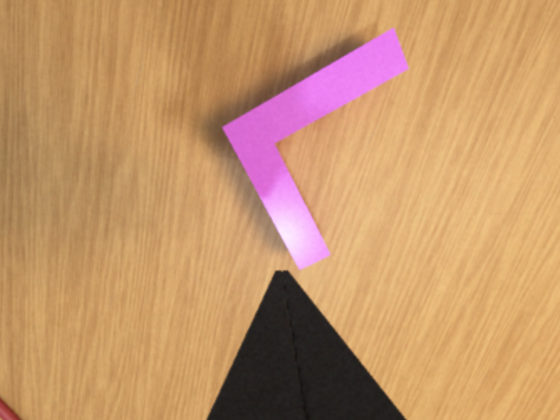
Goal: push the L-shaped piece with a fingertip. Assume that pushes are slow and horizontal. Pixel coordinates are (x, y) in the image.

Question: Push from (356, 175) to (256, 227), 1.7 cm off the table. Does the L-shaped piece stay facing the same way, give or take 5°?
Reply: No
